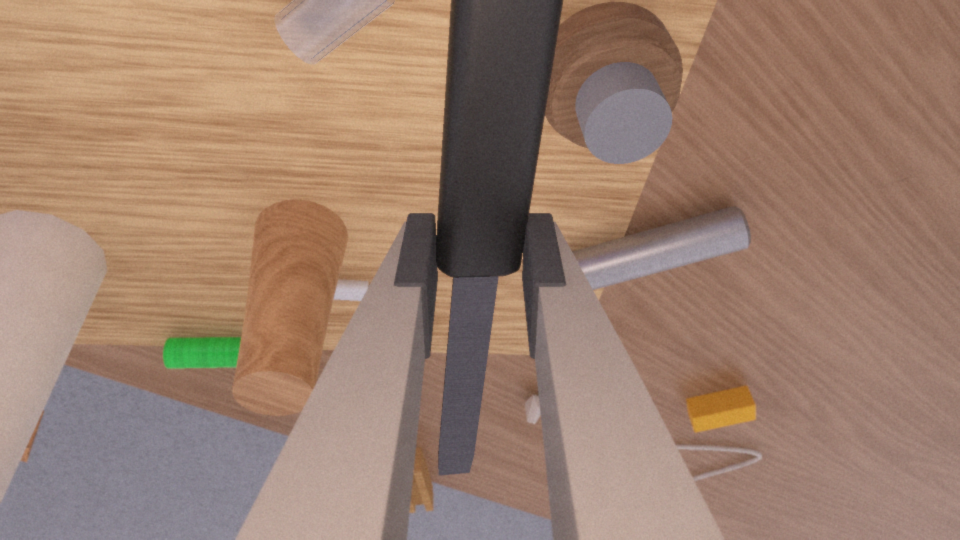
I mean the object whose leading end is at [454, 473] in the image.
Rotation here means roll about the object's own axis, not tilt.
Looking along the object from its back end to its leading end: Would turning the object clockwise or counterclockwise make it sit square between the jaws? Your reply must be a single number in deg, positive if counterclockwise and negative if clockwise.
-10

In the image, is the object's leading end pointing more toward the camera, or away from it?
away

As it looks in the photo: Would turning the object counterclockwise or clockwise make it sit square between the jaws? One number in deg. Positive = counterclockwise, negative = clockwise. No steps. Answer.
-10
